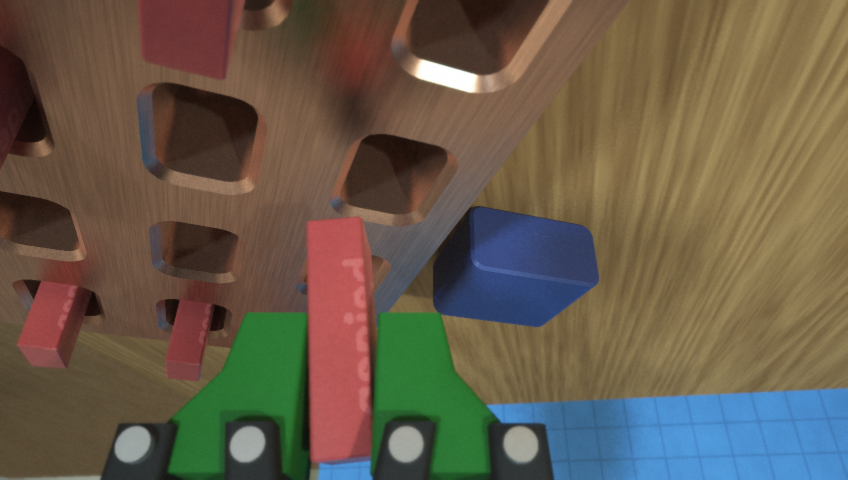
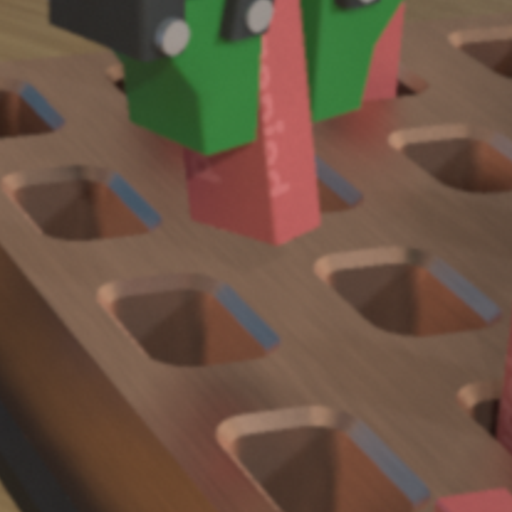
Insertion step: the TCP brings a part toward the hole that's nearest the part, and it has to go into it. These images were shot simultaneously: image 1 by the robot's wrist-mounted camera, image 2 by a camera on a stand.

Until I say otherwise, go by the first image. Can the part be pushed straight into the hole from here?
No. Swing the part's rear end 7° left and 7° towards the camera, pivoting on its tip. Twist it 20° clockwise, as seen from its rear end. Move the part 9 mm right and 3 mm away from the camera. Then slide it straight in.
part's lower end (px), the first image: [341, 238]
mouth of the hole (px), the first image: [391, 185]
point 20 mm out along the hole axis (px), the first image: [386, 276]
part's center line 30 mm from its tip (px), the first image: [348, 412]
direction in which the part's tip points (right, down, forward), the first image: [-0.10, -0.92, 0.39]
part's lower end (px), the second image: [254, 223]
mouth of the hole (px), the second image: [186, 317]
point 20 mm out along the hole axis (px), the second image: [194, 191]
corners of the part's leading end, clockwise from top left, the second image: [188, 221], [233, 200], [323, 225], [277, 247]
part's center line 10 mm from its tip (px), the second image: [247, 158]
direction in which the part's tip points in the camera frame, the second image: [0.16, 0.92, 0.35]
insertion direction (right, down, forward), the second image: [0.00, 0.92, 0.40]
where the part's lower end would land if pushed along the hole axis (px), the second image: [247, 314]
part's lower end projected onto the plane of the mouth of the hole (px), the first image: [347, 172]
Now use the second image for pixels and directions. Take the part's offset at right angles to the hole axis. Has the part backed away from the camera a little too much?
Yes
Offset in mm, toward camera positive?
-3 mm
